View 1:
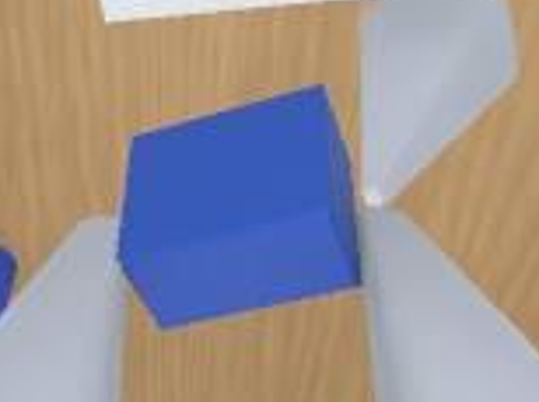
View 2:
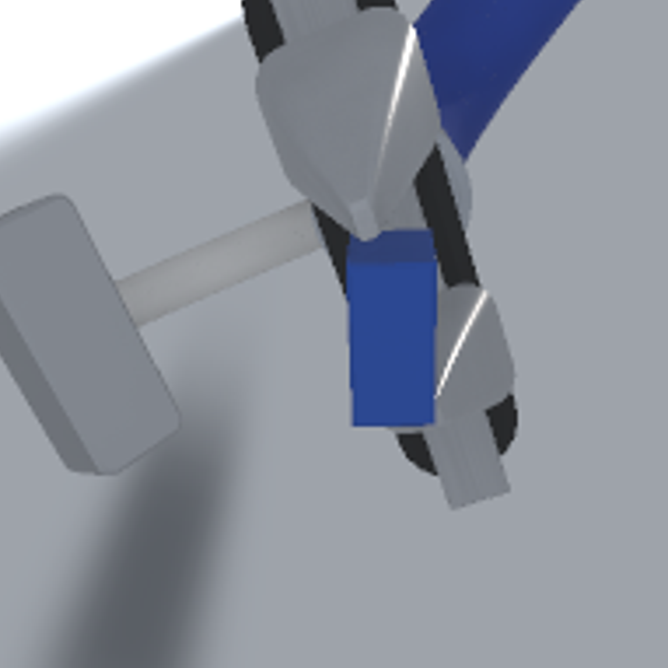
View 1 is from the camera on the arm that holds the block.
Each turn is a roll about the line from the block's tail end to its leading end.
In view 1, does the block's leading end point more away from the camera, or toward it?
Away
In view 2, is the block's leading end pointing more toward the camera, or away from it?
Toward
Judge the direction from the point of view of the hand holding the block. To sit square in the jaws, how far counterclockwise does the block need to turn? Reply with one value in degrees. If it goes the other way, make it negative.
-18
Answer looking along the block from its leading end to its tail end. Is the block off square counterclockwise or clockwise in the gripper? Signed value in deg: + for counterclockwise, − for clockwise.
-18
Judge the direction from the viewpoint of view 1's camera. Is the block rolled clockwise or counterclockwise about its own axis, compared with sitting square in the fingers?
Counterclockwise
